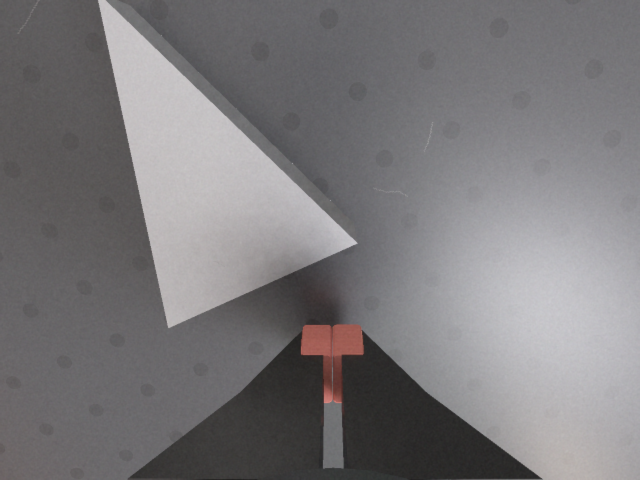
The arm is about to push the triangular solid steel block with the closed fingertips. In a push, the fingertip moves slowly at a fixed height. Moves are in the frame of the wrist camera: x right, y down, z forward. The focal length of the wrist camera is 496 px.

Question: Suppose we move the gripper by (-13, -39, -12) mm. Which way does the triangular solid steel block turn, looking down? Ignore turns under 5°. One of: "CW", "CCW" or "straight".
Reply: CCW
